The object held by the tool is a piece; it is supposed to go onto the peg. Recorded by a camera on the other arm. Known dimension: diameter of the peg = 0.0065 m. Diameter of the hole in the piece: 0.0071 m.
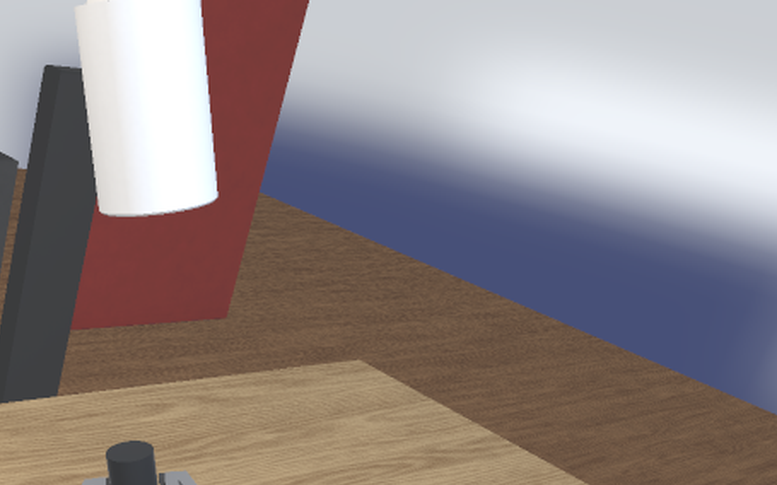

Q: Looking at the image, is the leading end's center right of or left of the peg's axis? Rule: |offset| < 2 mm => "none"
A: Right
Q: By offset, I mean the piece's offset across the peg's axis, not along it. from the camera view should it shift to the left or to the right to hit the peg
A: to the left
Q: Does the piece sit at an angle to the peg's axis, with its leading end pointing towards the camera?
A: Yes
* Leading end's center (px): [158, 205]
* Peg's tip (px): [129, 451]
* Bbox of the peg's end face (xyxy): [105, 440, 153, 462]
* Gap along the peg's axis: 33 mm
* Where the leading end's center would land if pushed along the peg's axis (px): [185, 447]
